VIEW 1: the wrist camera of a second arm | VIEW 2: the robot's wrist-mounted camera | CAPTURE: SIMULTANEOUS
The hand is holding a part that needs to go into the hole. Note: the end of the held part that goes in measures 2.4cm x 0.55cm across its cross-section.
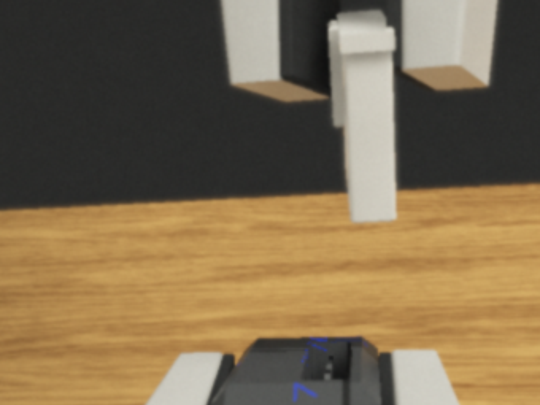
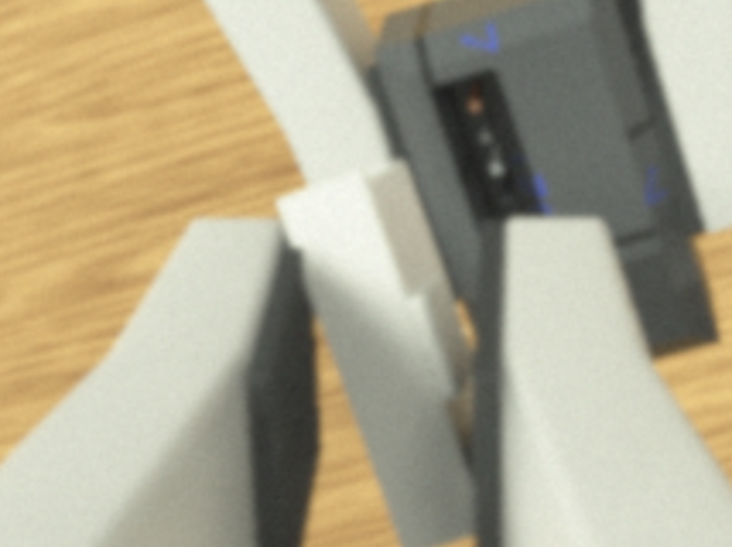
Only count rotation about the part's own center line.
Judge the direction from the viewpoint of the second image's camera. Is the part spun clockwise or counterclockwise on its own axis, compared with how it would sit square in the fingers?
Counterclockwise
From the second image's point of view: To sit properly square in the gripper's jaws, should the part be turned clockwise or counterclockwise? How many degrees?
19 degrees clockwise
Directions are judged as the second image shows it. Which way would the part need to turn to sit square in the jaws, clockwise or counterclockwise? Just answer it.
Clockwise
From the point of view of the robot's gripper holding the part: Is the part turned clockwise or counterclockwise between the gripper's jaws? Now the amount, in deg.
19 degrees counterclockwise
